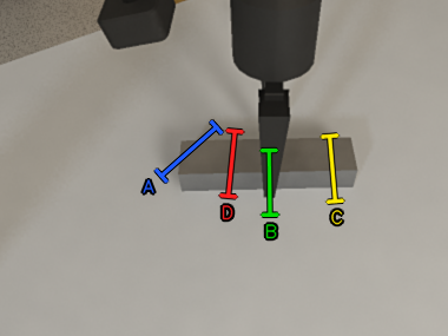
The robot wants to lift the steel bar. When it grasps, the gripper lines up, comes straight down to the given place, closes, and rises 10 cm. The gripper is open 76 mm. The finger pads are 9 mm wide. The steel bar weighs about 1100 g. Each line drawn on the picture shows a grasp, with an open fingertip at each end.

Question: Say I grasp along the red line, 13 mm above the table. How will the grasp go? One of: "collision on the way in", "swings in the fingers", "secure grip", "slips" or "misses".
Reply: swings in the fingers
